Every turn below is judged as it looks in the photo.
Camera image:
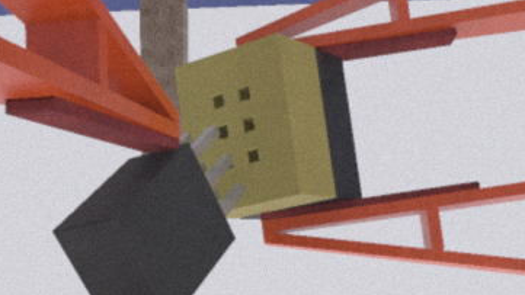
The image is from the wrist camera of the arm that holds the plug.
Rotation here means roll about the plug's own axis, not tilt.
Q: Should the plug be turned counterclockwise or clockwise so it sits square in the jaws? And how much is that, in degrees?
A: Clockwise, 9°
